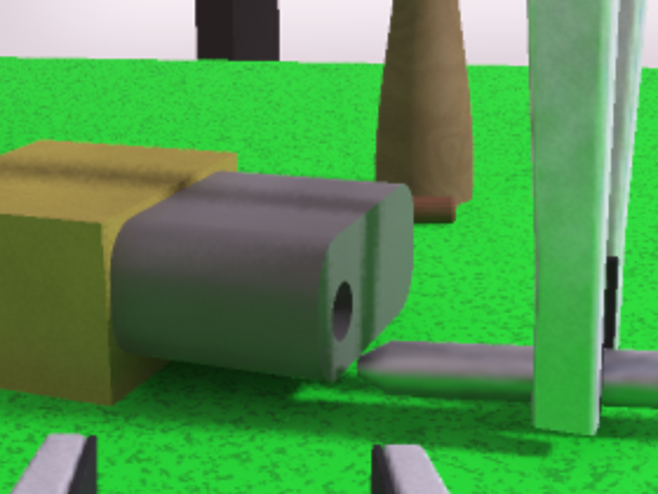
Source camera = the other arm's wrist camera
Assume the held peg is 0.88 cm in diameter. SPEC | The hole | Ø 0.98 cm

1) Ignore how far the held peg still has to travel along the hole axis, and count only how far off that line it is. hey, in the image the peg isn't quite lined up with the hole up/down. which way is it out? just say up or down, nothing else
down
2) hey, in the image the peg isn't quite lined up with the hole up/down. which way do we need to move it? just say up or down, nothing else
up
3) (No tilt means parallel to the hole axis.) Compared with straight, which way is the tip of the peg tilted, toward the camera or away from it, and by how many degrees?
Toward the camera, 12°
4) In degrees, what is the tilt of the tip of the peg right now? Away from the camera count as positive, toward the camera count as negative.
-12°
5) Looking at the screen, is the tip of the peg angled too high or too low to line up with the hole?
Too low
